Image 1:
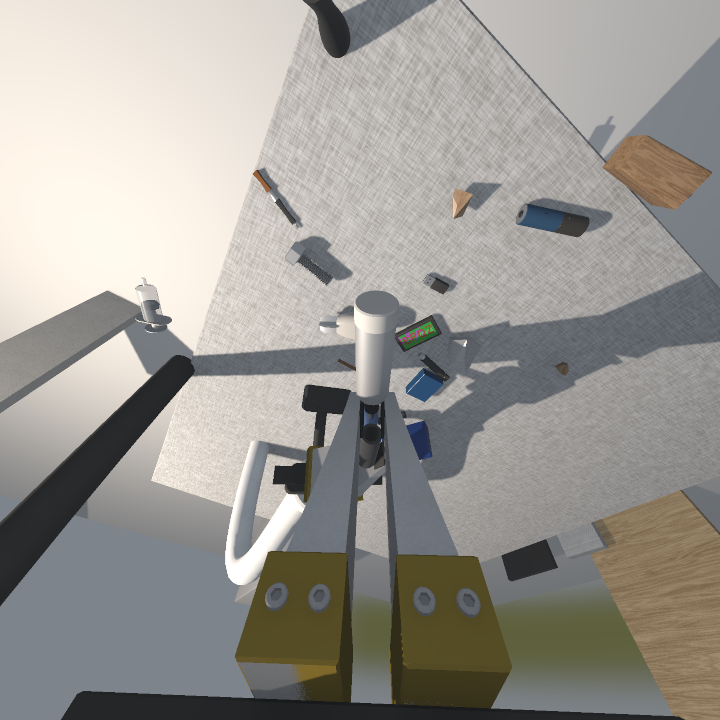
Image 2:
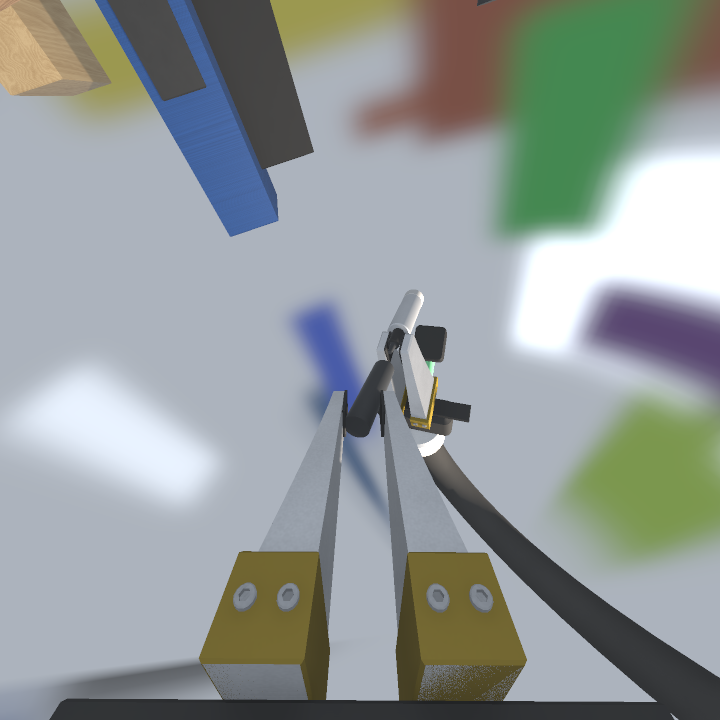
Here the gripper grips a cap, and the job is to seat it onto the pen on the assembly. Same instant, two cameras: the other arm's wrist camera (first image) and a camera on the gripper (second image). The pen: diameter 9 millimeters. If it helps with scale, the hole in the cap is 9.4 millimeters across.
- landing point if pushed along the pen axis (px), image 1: (372, 422)
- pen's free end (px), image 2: (389, 352)
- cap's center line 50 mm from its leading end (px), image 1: (366, 458)
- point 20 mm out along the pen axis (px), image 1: (370, 435)
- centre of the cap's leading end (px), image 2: (384, 368)
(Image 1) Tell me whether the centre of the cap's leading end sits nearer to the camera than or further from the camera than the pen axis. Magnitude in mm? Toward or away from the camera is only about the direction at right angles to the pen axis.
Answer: nearer, 3.0 mm
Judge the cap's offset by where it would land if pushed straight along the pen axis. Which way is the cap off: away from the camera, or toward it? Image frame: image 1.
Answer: toward
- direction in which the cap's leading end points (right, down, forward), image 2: [0.31, -0.49, 0.82]
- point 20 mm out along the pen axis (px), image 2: (381, 372)
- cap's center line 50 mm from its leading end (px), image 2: (358, 422)
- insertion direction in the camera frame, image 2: [0.33, -0.62, 0.71]
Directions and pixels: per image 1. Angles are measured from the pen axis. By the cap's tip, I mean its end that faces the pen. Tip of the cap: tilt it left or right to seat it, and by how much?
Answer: Left by 3°
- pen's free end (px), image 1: (371, 417)
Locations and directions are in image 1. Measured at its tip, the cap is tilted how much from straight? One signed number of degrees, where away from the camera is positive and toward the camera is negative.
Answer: -9°
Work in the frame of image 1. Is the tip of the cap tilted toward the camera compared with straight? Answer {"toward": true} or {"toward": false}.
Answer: {"toward": true}
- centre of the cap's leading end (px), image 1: (371, 433)
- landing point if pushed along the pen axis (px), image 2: (389, 356)
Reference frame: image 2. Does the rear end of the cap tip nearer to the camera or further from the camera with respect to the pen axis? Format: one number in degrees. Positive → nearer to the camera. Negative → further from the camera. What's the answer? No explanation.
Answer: 9
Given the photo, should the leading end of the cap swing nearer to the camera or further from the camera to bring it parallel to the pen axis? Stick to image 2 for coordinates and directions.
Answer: nearer
